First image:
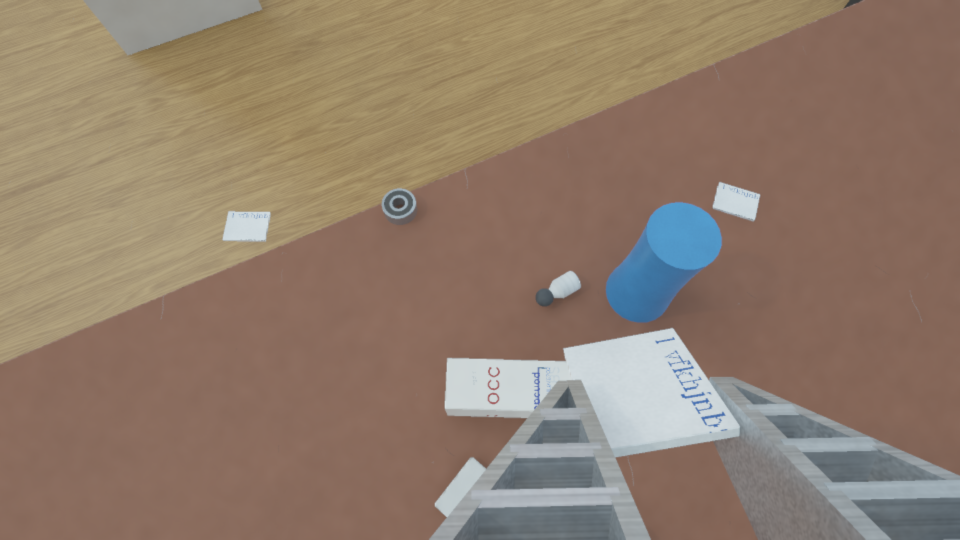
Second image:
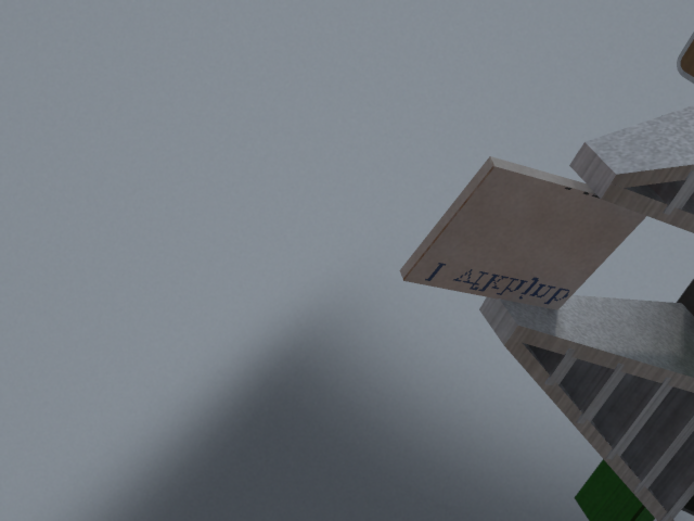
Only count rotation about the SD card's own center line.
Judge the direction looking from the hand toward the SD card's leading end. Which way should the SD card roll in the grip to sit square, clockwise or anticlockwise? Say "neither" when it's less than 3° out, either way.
clockwise

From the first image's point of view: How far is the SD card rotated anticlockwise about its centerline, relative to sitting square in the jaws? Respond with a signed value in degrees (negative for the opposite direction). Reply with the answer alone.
11

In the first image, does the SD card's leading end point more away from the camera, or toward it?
away

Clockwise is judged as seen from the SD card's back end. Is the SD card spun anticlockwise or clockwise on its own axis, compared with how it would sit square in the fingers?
anticlockwise

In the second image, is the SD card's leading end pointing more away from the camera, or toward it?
toward
